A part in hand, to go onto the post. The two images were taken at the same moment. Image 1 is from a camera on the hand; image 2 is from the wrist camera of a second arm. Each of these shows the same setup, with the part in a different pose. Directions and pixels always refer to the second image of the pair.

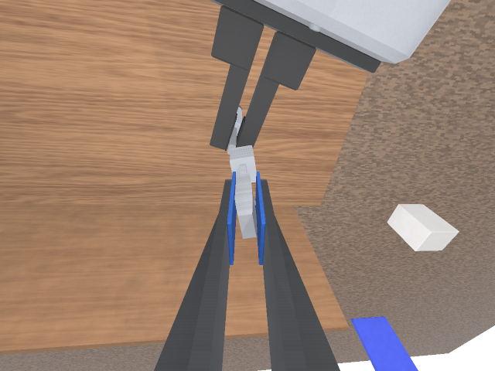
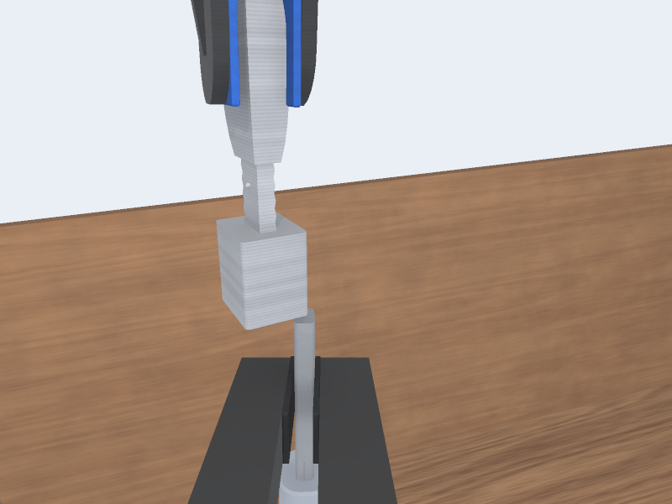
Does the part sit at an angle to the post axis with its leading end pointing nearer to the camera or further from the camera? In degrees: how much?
1° further

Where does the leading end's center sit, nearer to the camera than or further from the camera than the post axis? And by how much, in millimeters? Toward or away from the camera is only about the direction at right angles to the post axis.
4 mm further

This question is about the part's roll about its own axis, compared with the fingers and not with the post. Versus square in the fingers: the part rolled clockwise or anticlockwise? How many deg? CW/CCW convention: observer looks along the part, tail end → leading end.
9° anticlockwise

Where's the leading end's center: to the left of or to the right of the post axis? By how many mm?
9 mm left

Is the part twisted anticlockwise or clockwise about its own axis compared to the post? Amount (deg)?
25° anticlockwise

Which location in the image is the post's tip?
(304, 315)

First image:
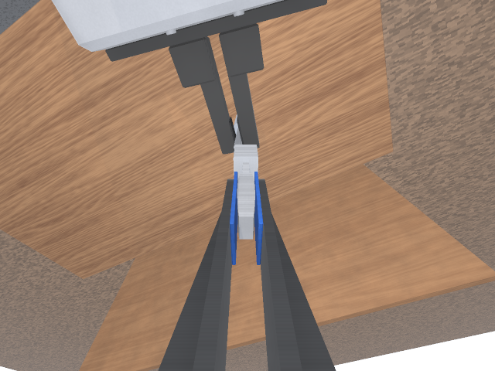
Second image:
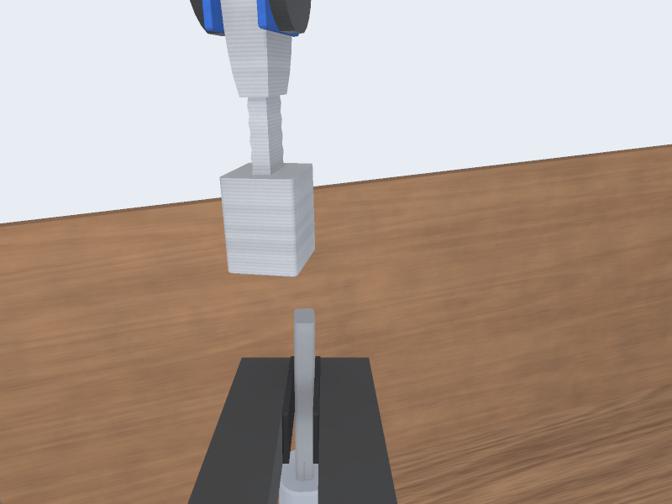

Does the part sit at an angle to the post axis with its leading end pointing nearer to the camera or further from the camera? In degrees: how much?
0°

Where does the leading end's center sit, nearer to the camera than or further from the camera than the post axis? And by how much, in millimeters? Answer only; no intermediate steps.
1 mm further

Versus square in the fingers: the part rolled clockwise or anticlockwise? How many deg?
0°

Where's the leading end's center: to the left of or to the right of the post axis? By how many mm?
6 mm left

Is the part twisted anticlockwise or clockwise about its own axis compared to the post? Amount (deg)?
15° clockwise

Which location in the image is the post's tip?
(304, 315)

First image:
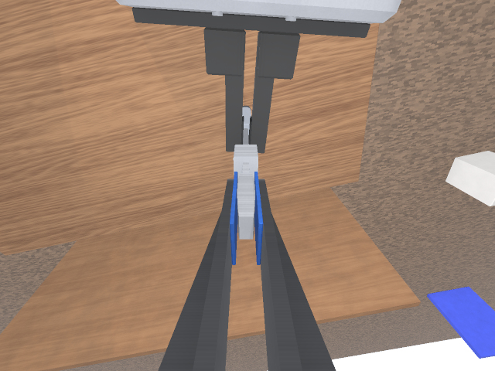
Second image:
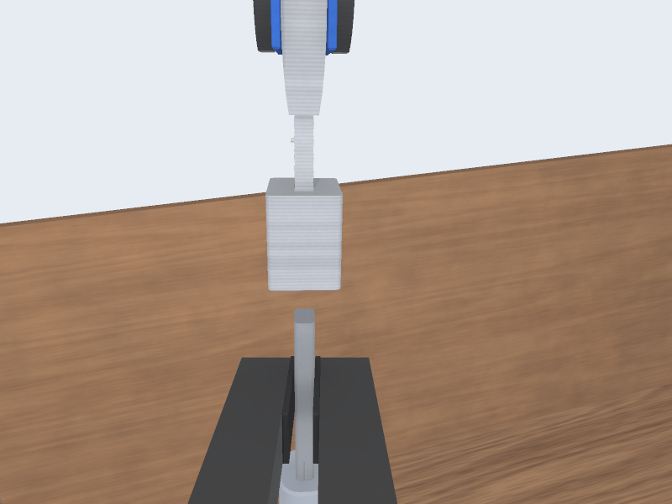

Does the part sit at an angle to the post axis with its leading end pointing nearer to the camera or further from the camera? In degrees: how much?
0°

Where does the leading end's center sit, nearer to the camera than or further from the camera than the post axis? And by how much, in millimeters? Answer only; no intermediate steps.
0 mm

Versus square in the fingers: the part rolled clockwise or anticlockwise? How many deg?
0°

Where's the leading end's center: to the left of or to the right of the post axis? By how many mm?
0 mm

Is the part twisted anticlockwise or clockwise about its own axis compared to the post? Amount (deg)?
0°

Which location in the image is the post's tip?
(304, 315)

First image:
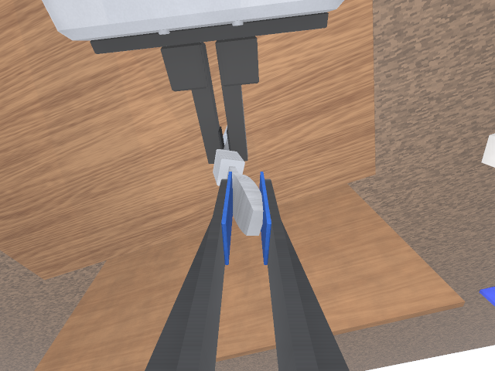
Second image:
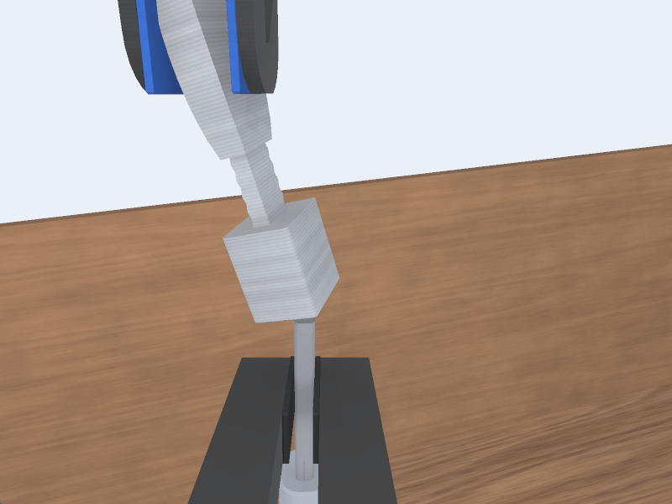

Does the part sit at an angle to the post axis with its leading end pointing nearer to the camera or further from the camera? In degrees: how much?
1° further

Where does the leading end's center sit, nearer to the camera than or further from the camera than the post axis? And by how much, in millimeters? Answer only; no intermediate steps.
1 mm nearer

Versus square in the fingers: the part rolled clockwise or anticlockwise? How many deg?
13° clockwise

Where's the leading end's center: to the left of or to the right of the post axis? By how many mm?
1 mm left

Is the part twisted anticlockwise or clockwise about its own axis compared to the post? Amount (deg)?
21° clockwise

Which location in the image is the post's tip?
(304, 315)
